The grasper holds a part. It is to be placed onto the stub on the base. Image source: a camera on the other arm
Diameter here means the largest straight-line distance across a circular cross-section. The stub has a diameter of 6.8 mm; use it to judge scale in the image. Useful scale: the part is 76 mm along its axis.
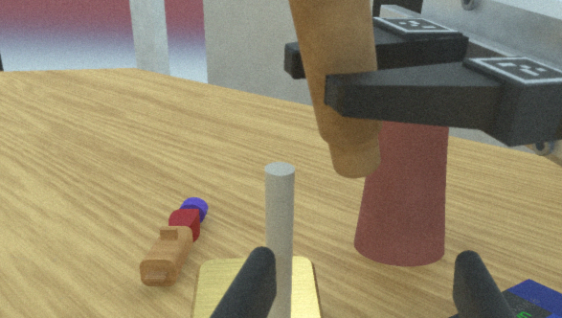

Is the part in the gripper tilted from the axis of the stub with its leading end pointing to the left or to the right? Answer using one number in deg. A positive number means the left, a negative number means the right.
-12.7

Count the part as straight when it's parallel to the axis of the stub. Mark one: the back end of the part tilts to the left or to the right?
left

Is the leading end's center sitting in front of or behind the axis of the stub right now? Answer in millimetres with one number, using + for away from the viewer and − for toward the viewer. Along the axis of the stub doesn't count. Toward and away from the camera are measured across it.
1.7

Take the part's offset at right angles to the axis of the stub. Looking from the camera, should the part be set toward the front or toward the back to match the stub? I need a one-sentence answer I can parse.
It should be set toward the front.

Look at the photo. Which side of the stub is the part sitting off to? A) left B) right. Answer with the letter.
B

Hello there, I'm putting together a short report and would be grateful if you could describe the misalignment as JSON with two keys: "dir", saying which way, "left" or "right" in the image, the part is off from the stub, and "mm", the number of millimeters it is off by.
{"dir": "right", "mm": 17.4}

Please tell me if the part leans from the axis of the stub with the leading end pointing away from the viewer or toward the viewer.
Away
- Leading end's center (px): (356, 162)
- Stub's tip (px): (279, 168)
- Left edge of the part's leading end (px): (333, 164)
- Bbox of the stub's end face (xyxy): [264, 161, 295, 175]
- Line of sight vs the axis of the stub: 63.0°
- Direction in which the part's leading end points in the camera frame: [0.13, 0.64, 0.76]
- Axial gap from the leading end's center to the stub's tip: 2.0 mm
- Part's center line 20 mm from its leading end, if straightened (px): (365, 75)
